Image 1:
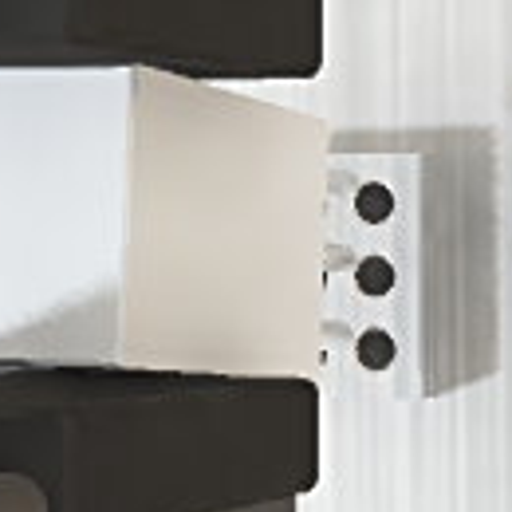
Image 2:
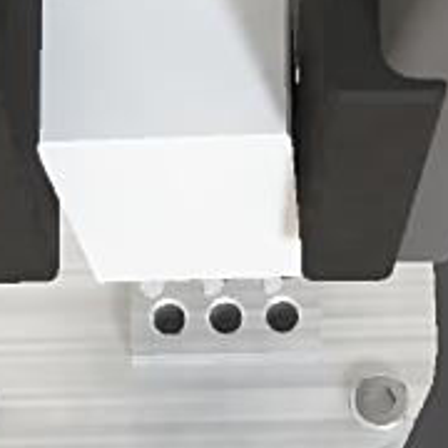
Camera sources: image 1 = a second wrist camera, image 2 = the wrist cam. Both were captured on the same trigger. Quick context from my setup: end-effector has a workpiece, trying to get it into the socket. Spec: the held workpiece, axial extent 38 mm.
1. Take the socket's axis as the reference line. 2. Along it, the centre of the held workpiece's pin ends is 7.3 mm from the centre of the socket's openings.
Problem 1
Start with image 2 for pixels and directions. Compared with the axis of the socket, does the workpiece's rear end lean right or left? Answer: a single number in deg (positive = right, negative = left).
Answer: -4

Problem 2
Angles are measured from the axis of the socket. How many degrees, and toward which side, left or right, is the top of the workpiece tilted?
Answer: 4 degrees, left

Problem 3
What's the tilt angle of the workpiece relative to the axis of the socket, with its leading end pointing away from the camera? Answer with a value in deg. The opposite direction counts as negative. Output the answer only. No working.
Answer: 0

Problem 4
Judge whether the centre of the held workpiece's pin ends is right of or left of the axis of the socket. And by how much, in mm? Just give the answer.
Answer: 1.2 mm left

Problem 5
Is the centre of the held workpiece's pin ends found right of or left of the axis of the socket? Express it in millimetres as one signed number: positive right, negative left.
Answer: -1.2

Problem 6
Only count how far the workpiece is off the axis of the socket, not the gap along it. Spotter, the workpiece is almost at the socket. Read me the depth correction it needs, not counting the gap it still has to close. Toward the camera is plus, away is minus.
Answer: +0.7 mm

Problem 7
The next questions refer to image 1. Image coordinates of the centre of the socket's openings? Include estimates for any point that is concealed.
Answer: (339, 276)

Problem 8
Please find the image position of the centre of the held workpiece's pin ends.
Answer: (307, 259)

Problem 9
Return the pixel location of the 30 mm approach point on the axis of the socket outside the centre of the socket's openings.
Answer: (150, 283)

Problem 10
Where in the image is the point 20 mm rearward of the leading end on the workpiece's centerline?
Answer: (179, 238)

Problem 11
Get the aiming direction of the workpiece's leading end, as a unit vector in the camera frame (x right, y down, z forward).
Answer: [0.34, 0.08, 0.94]

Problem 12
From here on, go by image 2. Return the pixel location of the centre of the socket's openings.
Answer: (225, 289)

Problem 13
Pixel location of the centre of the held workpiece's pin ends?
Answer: (210, 255)

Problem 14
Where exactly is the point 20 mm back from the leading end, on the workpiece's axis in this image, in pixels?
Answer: (189, 167)

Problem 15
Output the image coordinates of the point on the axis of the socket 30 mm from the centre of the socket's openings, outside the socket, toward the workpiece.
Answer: (225, 160)

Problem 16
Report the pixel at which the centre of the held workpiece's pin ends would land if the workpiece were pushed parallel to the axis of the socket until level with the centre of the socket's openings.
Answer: (211, 282)

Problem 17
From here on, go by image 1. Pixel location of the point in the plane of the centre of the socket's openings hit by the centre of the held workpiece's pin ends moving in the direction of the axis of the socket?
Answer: (348, 258)
